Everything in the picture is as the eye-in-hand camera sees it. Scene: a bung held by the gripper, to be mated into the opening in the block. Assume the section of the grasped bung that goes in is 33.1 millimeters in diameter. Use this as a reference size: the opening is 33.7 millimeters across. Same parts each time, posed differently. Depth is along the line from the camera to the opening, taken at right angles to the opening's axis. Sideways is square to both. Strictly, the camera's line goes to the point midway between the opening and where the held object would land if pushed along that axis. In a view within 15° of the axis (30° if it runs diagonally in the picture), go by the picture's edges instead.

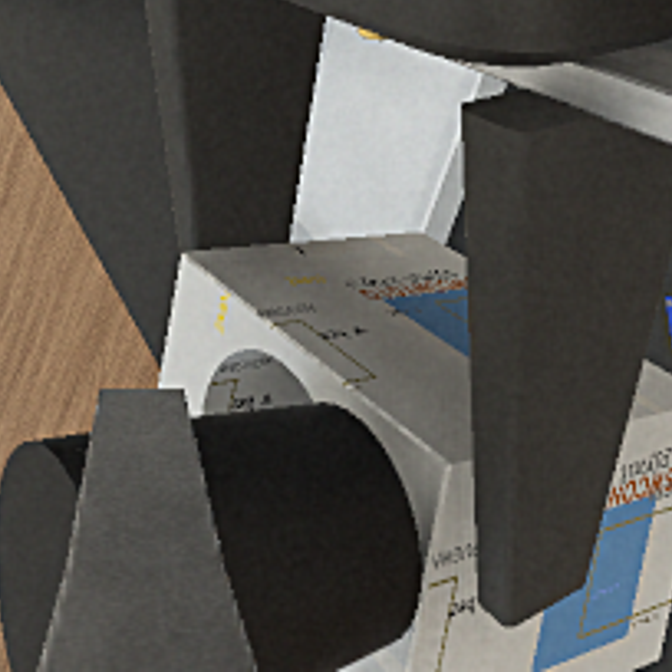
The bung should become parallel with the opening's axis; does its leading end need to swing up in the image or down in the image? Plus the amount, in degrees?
down, 1°
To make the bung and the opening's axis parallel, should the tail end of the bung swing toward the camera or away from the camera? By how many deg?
toward, 5°
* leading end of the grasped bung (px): [345, 519]
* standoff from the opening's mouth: 2.7 mm

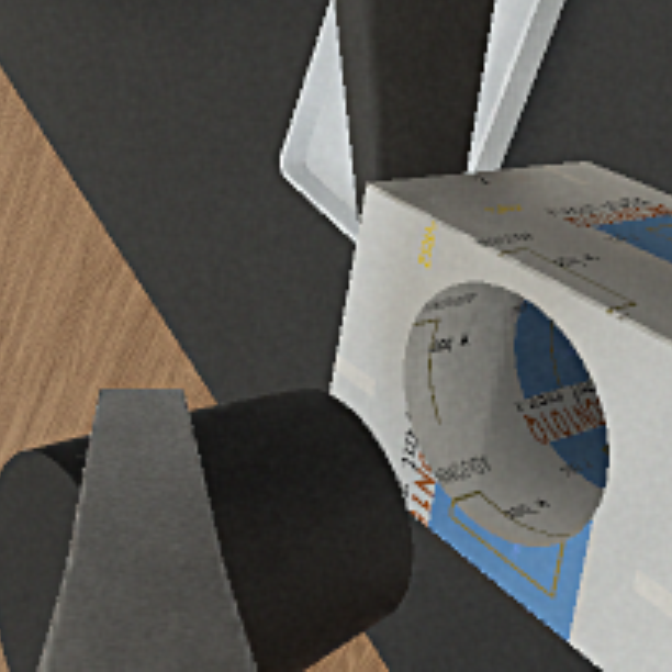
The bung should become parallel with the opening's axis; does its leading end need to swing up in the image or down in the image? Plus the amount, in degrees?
down, 3°
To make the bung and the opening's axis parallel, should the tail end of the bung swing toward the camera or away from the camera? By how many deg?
toward, 2°
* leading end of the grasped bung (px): [331, 500]
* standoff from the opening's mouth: 17.1 mm

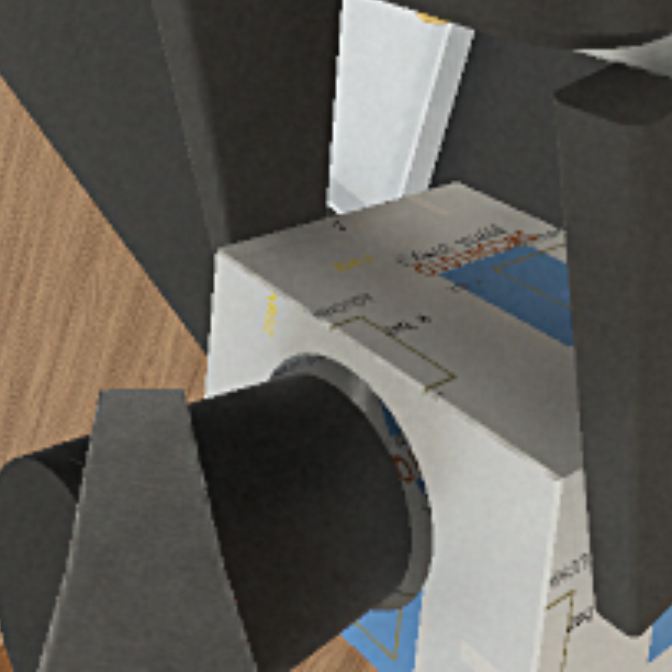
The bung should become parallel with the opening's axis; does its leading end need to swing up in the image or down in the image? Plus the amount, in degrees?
down, 1°
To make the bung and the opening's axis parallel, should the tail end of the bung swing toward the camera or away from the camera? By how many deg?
0°
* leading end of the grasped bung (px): [328, 484]
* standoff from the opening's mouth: 2.0 mm

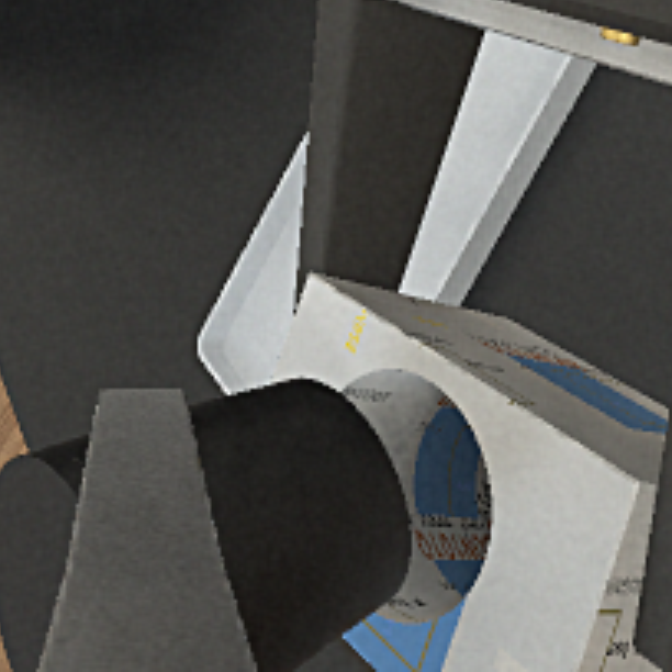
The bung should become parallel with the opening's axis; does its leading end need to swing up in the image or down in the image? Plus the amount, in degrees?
down, 20°
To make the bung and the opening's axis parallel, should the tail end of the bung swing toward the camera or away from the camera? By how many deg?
toward, 8°
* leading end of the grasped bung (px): [329, 489]
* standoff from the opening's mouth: 17.4 mm

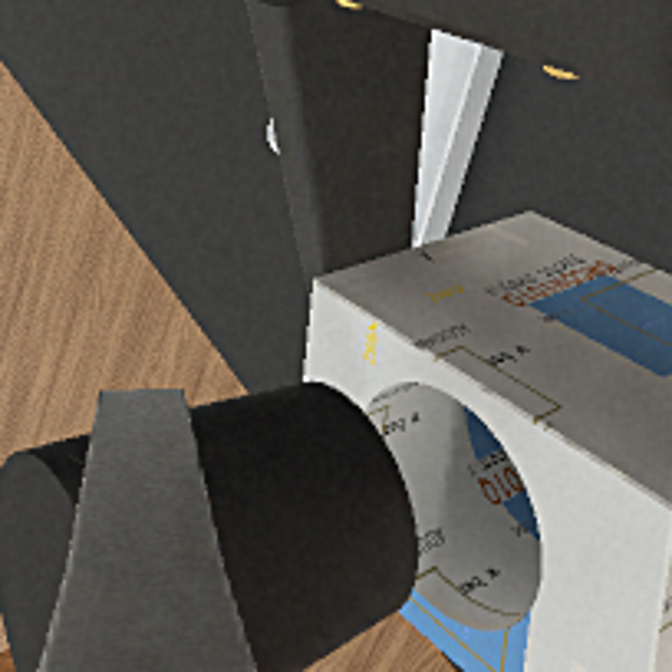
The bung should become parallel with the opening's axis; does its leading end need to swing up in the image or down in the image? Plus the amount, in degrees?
up, 2°
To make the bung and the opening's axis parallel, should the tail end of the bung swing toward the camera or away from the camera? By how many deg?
toward, 4°
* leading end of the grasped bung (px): [340, 494]
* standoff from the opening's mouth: 19.9 mm

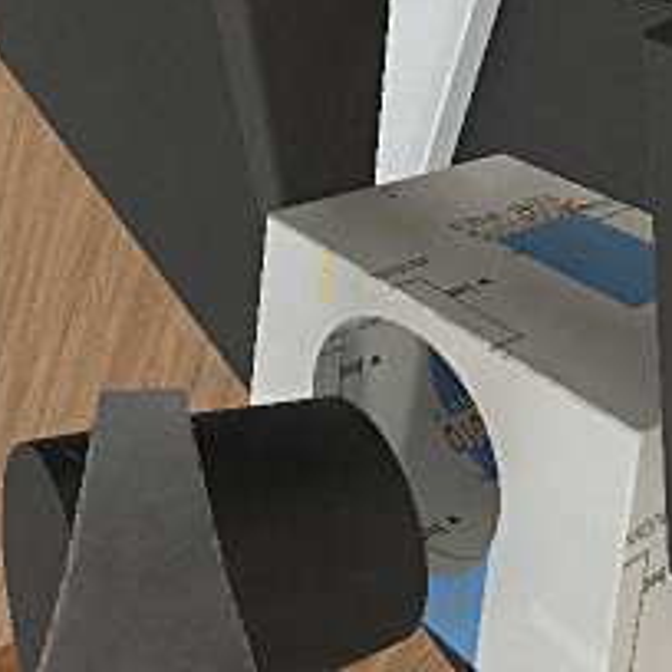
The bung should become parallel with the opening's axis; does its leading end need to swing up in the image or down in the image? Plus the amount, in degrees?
up, 8°
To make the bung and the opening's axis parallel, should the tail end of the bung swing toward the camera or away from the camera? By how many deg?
toward, 9°
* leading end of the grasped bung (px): [357, 513]
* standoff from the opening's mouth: 8.0 mm

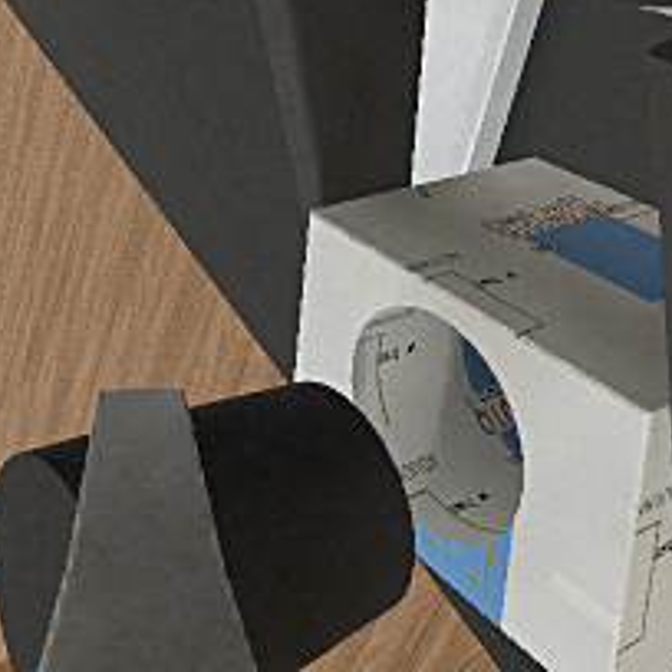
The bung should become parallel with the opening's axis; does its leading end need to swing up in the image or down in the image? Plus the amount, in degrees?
0°
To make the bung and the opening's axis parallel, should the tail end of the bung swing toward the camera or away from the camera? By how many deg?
0°
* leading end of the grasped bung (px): [334, 493]
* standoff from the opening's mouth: 21.5 mm

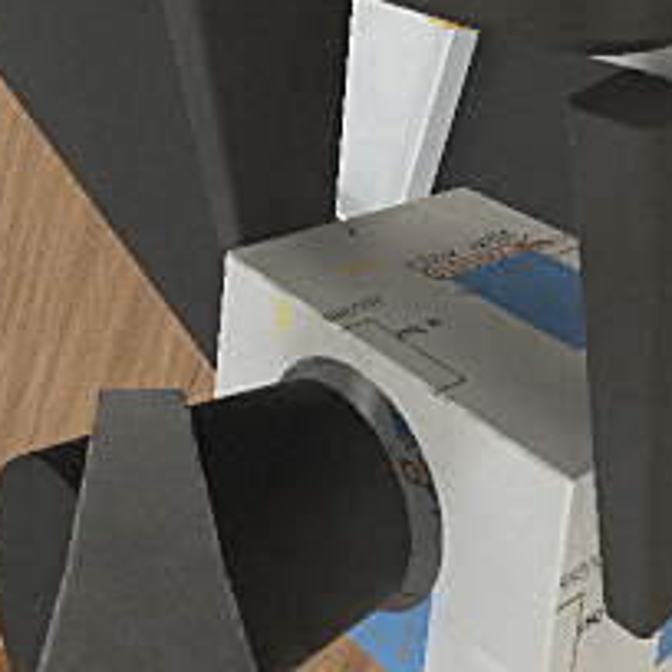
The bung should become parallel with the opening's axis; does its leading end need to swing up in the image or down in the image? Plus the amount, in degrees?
0°
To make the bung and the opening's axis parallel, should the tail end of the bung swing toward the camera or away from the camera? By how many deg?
0°
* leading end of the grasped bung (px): [329, 489]
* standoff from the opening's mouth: 3.8 mm
